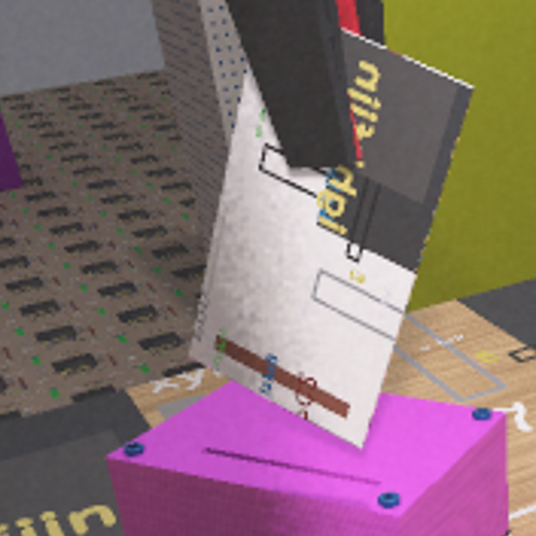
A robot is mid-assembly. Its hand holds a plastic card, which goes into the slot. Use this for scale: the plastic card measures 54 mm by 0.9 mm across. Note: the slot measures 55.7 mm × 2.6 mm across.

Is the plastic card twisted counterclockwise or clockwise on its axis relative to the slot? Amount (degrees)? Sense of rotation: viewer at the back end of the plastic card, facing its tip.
Clockwise, 1 deg

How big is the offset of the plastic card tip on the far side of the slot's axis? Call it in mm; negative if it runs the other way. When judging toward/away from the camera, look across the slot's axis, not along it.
-1.9

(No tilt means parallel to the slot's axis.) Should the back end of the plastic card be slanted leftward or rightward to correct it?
It should be slanted leftward.
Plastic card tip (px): (273,402)
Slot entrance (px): (289,466)
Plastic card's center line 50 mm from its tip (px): (323,206)

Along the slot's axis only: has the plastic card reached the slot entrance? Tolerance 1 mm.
No
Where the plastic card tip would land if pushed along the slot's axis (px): (283,469)
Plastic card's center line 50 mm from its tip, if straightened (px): (243,195)
